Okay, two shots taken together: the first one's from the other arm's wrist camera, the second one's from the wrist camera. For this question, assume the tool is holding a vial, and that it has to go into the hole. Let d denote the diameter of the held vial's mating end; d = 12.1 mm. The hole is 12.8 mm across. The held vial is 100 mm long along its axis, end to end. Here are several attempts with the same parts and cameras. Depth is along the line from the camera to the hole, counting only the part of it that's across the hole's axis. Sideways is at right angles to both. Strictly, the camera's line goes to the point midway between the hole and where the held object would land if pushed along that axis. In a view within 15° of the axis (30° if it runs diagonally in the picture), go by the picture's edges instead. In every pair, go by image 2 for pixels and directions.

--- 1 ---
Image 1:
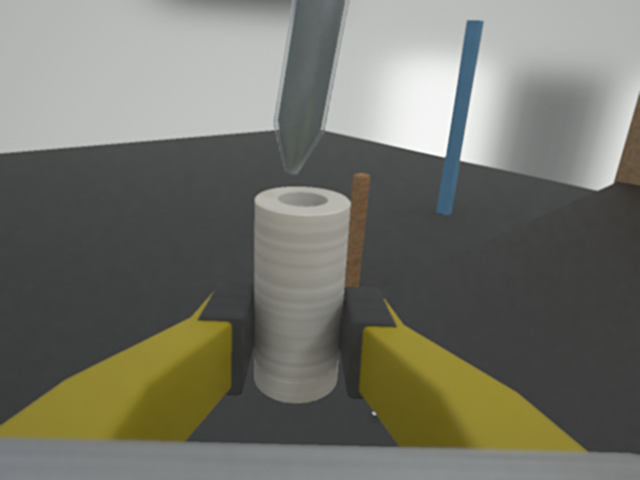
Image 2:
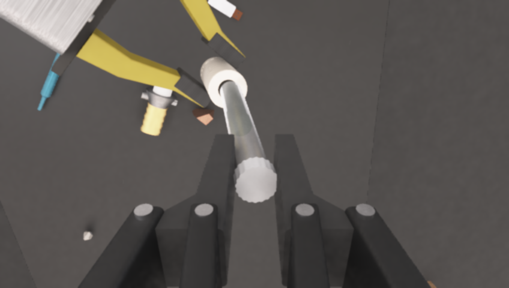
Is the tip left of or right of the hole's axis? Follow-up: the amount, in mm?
left, 0.6 mm
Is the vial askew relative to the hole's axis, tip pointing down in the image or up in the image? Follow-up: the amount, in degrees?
up, 7 deg
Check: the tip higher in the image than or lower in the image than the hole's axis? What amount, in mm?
higher, 4.8 mm
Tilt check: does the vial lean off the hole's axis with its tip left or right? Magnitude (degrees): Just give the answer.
right, 5 deg
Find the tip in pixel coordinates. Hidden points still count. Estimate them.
[229, 84]
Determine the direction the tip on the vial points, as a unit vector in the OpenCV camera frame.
[-0.16, -0.49, 0.86]

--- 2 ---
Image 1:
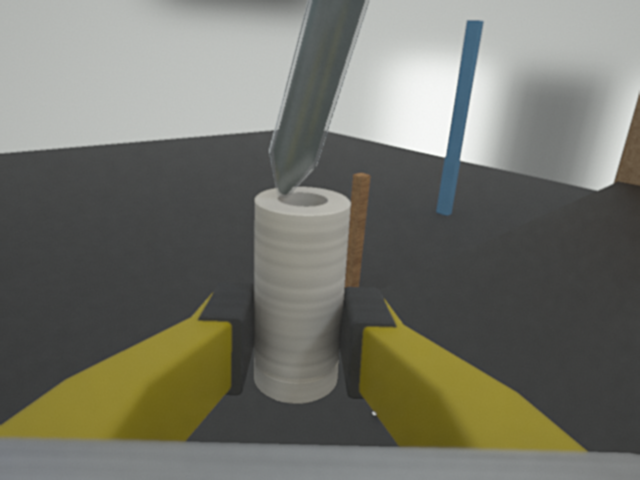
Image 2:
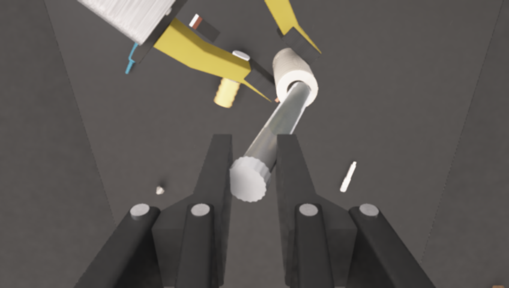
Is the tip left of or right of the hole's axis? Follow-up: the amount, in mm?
right, 5.1 mm
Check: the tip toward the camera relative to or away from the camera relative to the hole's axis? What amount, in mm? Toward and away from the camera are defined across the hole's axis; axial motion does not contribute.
toward, 1.4 mm
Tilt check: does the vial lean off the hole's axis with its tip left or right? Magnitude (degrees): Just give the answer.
right, 18 deg
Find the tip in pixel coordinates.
[305, 85]
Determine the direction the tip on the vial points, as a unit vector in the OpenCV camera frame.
[0.33, -0.48, 0.82]

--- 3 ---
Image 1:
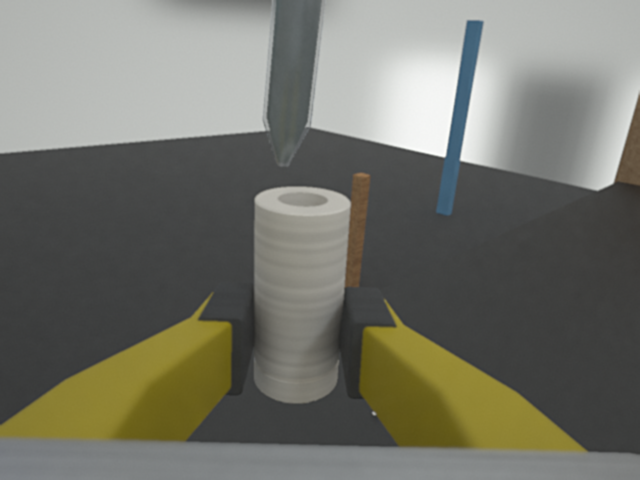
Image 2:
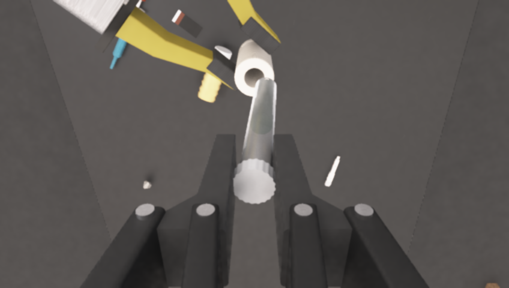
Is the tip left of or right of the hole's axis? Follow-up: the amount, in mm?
right, 7.3 mm
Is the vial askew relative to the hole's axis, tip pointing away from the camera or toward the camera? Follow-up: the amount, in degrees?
toward, 2 deg
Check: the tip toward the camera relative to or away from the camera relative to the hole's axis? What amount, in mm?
toward, 0.5 mm
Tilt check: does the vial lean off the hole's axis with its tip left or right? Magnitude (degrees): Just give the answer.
right, 4 deg
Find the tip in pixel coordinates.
[266, 80]
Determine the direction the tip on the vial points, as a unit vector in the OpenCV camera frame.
[0.08, -0.52, 0.85]

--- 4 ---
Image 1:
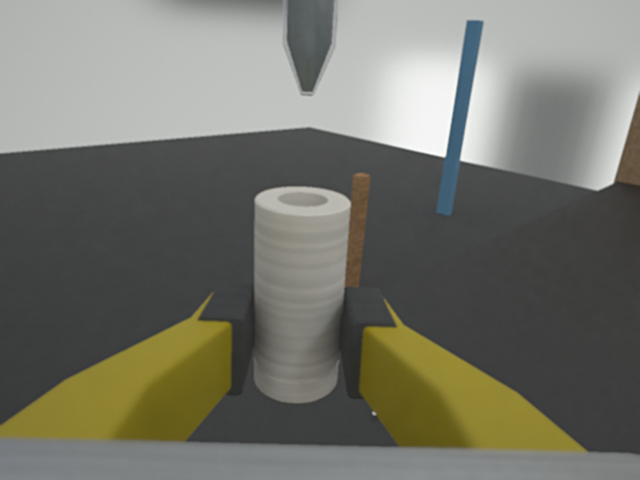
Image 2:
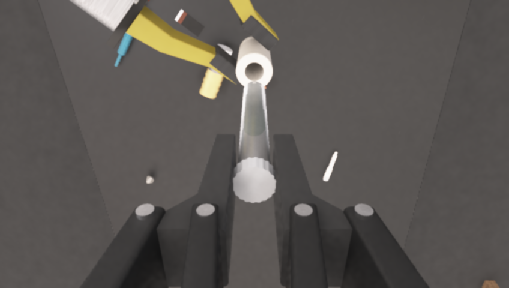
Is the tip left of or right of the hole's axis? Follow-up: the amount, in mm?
0.0 mm
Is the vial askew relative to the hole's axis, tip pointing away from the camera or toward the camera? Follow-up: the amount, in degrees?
0 deg
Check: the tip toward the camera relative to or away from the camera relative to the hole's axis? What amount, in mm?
0.0 mm
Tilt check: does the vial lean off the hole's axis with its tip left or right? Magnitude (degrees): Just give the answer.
0 deg
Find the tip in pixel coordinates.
[254, 84]
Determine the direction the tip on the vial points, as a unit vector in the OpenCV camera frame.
[0.00, -0.49, 0.87]
